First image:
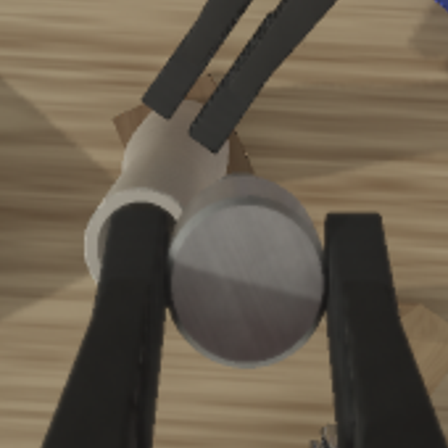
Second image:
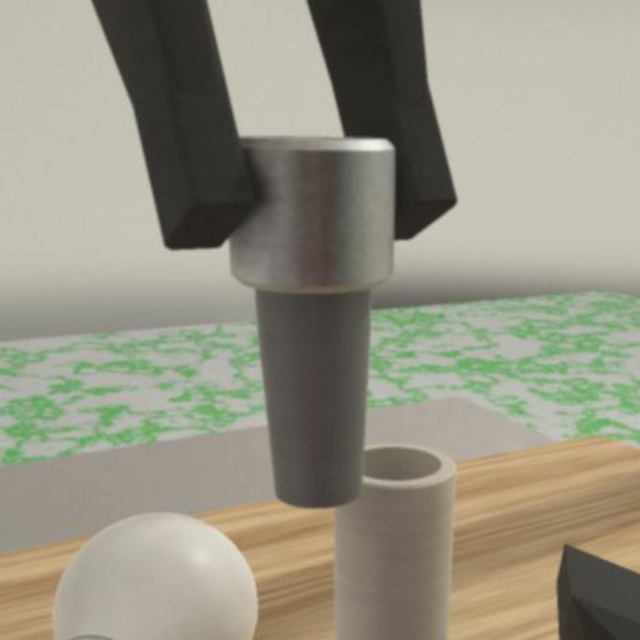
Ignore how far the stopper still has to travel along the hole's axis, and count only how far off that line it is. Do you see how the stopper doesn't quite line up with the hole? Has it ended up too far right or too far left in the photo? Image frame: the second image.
It's ended up too far left.

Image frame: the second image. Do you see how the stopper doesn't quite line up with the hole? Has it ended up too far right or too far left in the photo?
It's ended up too far left.

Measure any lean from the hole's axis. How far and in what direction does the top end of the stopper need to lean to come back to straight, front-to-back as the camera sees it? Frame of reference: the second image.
2° away from the camera

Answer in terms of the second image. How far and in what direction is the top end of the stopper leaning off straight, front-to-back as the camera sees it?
2° toward the camera

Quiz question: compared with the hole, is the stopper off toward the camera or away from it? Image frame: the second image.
Toward it
